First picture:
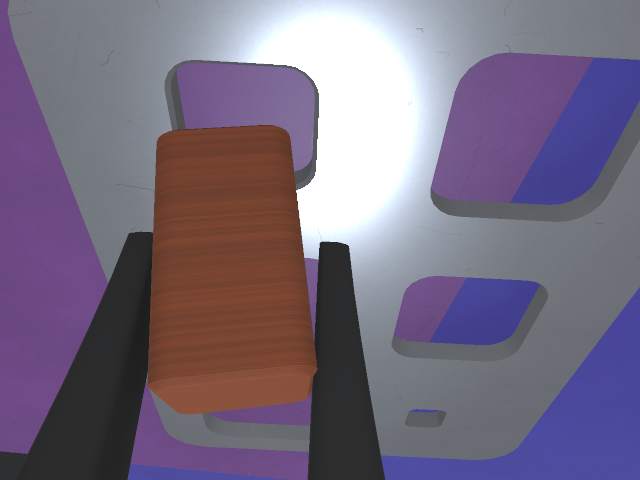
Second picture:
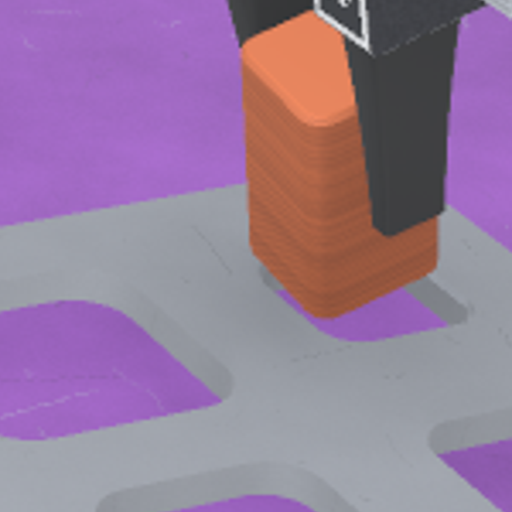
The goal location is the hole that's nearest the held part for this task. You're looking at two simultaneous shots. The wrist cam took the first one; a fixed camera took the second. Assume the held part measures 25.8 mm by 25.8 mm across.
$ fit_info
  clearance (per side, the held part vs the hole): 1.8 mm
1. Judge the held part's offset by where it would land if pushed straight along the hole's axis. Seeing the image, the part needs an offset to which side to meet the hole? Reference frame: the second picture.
The right
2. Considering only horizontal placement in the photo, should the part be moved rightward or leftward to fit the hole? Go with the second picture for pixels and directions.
It should be moved rightward.
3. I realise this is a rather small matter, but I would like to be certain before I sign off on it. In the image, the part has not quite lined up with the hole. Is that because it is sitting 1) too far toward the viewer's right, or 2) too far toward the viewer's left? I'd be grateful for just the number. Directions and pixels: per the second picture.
2
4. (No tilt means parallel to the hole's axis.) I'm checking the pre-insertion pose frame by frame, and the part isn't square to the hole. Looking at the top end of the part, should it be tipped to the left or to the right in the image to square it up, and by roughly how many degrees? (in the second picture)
To the right, about 8°
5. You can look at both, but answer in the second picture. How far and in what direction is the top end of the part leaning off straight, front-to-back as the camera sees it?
19° toward the camera
